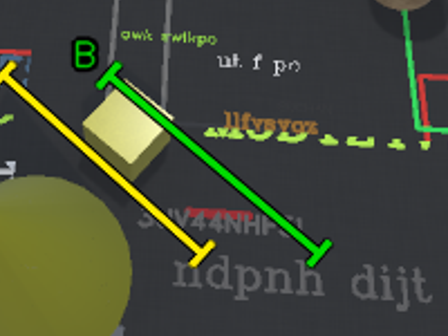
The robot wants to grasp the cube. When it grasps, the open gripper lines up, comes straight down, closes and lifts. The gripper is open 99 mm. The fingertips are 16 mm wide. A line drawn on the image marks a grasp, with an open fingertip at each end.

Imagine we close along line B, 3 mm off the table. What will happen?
It slips out as the fingers close.
